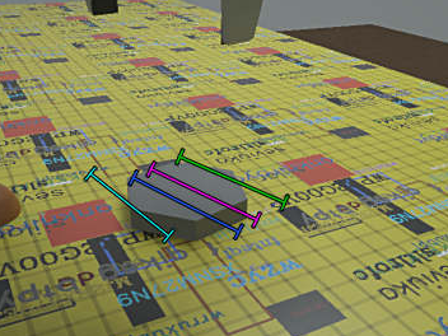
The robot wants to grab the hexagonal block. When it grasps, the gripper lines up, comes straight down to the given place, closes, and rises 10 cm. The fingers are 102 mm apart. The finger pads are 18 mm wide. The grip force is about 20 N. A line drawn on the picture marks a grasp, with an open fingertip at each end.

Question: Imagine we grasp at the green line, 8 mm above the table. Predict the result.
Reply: It slips out as the fingers close.
